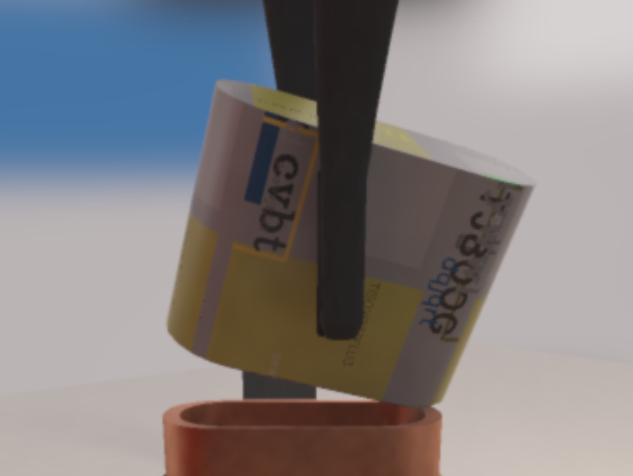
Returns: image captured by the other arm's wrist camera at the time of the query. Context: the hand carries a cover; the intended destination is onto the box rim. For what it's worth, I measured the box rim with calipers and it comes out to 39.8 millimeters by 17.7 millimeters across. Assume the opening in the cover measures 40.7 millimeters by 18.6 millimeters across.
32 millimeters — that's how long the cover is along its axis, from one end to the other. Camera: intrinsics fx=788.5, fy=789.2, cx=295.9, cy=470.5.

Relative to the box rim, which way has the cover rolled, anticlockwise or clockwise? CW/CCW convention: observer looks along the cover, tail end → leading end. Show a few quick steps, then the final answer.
Across its leading end, its midline runs from [166, 322] to [441, 386]
Matched to the box rim, that would run from [168, 316] to [444, 393]
So it's rolled about 7° anticlockwise
=> Anticlockwise
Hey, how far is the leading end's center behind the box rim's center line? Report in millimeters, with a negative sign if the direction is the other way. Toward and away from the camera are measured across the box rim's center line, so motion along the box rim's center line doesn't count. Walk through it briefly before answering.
Leading end at [309, 355], box rim at [302, 413]
Gap along the axis ≈ 7.2 mm
Pushed straight on, it lands at [309, 402]
Its miss has a component of 10.1 px away from the viewer
Scale that way ≈ 1.51 px/mm
Offset = 10.1 / 1.51 = 6.7 mm
=> 6.7
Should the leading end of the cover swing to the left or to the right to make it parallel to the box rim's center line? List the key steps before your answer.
Leading end at [309, 355]
30 mm back along its center line: [374, 149]
If it were straight, that would be at [309, 137]
The difference has a component of 62.6 px to the right
At about 7.5 px/mm, that's 62.6 / 7.5 = 8.3 mm
Its tail end leans asin(8.3 / 30) = 16° that way, so its leading end points to the left
=> Right
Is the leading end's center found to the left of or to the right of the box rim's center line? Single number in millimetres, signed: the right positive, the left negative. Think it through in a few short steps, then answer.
Leading end at [309, 355], box rim at [302, 413]
Gap along the axis ≈ 7.2 mm
Pushed straight on, it lands at [309, 402]
Its miss has a component of 6.9 px to the right
Scale that way ≈ 6.77 px/mm
Offset = 6.9 / 6.77 = 1.0 mm
=> 1.0
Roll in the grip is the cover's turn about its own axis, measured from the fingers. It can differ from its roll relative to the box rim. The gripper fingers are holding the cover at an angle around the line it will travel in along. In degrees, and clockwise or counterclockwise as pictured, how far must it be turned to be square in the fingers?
2 degrees, clockwise
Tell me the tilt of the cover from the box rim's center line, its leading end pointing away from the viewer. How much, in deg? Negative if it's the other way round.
15
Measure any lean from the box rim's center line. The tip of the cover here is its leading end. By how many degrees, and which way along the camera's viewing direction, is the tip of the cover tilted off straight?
15° away from the camera
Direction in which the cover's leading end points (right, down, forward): [-0.27, 0.81, 0.52]
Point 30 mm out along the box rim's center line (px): [302, 191]
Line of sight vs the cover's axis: 67 degrees
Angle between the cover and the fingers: 22 degrees
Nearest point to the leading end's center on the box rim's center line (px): [302, 363]
